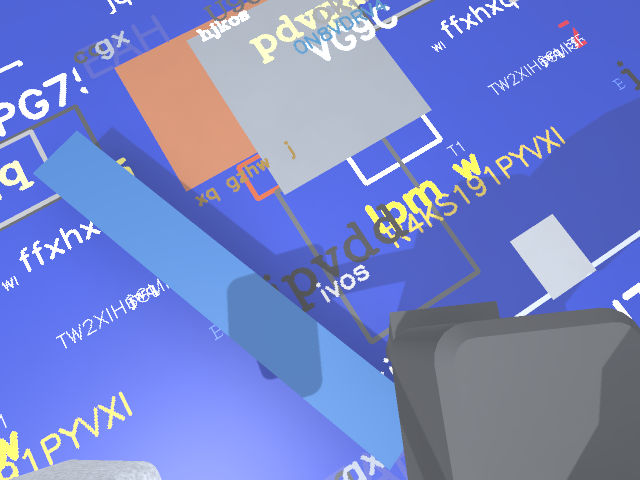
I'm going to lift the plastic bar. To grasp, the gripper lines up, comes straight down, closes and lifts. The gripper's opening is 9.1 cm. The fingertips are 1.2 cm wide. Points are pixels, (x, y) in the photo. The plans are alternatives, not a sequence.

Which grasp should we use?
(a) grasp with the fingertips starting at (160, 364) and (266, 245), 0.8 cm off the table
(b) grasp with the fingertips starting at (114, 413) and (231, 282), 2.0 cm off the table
(a)

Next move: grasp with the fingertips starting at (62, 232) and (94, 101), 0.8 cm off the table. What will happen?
It slips out as the fingers close.

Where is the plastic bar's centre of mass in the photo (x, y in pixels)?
(224, 288)

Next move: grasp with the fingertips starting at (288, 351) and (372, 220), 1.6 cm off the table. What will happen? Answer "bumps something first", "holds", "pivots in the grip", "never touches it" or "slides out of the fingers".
bumps something first

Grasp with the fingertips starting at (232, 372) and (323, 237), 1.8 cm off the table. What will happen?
It's held firmly, and lifts cleanly.

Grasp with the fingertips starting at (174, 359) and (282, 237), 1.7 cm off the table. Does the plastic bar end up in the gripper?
Yes.

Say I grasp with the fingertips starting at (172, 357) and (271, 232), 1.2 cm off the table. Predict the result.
It's held firmly, and lifts cleanly.

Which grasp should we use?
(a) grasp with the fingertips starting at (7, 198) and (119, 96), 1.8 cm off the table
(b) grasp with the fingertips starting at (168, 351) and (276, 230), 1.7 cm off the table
(b)

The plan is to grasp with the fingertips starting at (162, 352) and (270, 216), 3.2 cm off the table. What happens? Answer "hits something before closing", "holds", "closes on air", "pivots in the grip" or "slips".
closes on air
